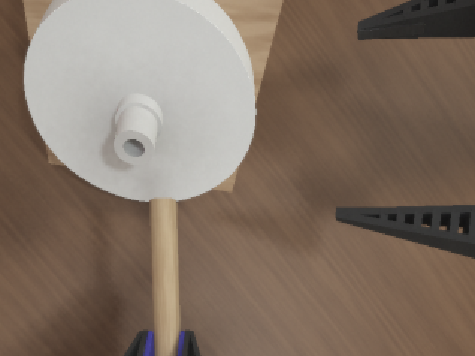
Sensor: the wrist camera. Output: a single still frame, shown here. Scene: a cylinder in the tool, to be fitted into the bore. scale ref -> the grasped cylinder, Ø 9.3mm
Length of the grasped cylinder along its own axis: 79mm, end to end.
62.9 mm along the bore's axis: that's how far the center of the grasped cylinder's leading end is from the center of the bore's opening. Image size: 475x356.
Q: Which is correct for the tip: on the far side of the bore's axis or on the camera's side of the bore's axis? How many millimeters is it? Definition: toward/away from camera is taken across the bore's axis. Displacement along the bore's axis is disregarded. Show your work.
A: Tip at [163, 201], bore at [134, 148]
Gap along the axis ≈ 62.9 mm
Pushed straight in, it lands at [174, 98]
Its miss has a component of 57.6 px towards the camera
Scale that way ≈ 1.95 px/mm
Offset = 57.6 / 1.95 = 29.5 mm
Answer: Camera's side, 29.5 mm
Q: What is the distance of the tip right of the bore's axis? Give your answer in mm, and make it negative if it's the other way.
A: 14.4
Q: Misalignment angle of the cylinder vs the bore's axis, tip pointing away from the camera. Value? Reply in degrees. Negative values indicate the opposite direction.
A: -33
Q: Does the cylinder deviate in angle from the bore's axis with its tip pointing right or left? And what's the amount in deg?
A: Left, 10°
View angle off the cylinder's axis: 77°
